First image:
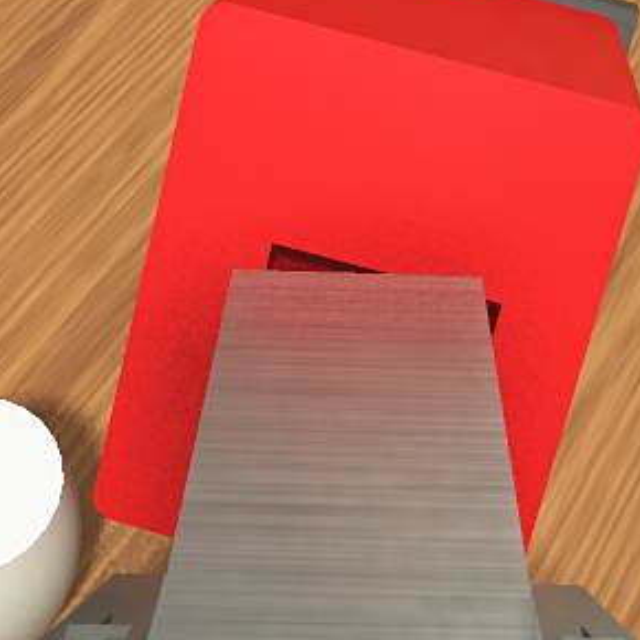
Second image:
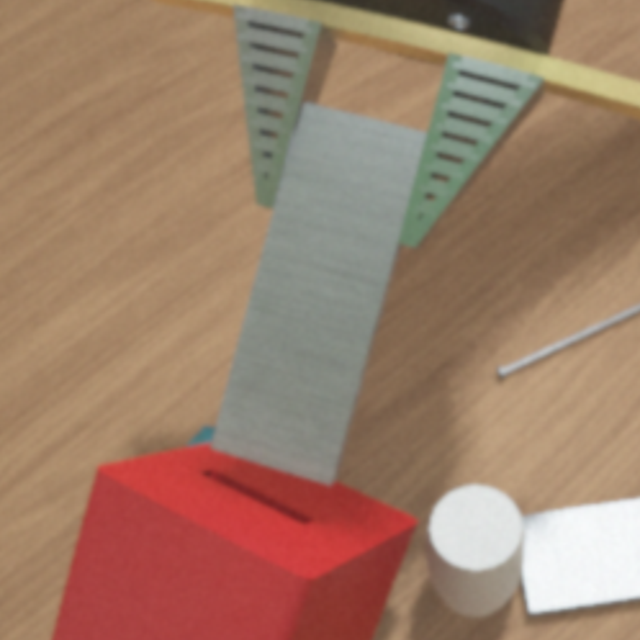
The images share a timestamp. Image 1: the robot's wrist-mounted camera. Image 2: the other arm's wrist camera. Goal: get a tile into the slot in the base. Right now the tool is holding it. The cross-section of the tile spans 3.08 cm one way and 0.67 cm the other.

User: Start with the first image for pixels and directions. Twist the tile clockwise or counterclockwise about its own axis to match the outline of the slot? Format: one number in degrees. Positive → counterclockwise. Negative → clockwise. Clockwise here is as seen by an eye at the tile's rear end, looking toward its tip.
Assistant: -12

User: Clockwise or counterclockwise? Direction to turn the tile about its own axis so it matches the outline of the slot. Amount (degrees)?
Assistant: 12 deg clockwise

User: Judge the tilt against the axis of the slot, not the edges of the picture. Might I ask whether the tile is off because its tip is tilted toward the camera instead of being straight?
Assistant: Yes

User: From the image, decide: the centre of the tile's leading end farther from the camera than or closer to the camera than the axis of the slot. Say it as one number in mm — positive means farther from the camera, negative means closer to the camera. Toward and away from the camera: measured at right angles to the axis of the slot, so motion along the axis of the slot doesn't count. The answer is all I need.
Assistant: -4

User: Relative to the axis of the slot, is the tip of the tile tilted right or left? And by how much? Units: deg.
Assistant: 6 deg left

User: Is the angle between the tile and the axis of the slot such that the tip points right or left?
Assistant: Left
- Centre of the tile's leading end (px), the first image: (356, 297)
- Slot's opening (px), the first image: (380, 297)
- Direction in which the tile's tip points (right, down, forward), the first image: [0.00, -0.27, 0.96]
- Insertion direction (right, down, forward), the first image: [0.09, -0.20, 0.98]
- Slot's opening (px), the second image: (256, 496)
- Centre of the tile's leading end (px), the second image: (273, 465)
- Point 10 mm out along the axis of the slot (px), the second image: (269, 459)
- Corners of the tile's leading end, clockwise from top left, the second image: (210, 449), (218, 445), (336, 481), (330, 485)
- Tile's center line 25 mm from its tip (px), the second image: (299, 365)
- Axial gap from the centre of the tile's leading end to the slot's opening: 10 mm
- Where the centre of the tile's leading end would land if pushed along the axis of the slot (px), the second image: (260, 503)
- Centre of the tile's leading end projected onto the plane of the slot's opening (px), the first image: (364, 266)

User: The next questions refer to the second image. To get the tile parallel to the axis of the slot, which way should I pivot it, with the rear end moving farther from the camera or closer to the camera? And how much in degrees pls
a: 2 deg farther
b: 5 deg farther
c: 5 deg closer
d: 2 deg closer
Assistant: c

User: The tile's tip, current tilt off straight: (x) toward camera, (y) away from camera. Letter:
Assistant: x

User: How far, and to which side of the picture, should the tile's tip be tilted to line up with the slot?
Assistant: 4° to the left

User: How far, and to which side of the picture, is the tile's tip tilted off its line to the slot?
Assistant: 4° to the right
